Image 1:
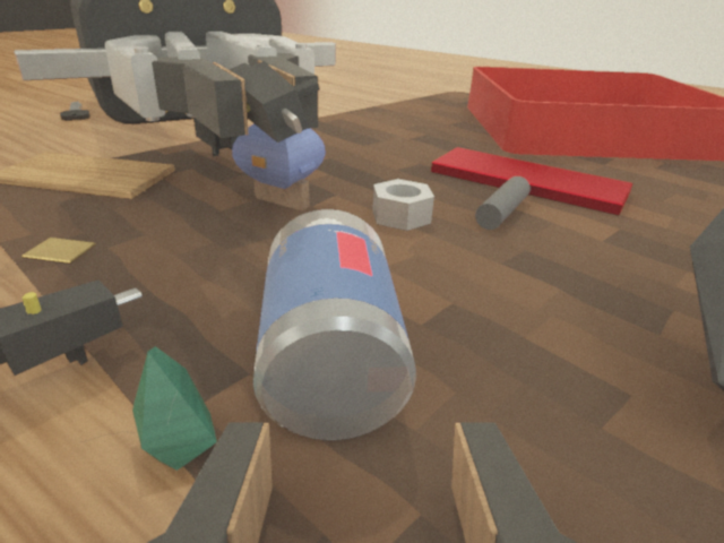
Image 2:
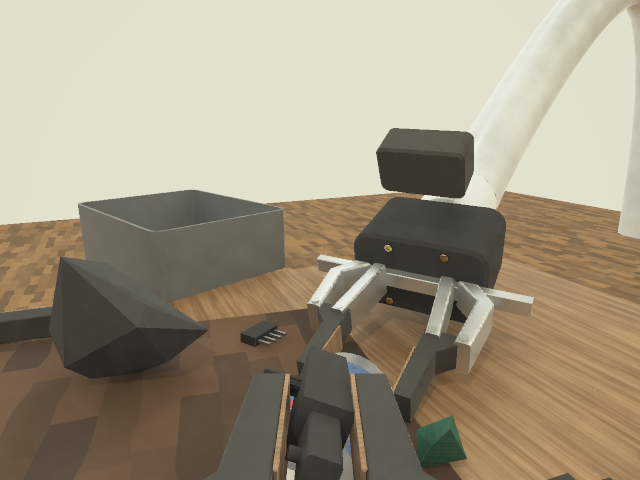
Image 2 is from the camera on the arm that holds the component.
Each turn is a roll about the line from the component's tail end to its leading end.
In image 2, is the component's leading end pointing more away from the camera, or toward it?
away

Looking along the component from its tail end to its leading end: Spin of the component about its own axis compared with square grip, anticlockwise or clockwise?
clockwise
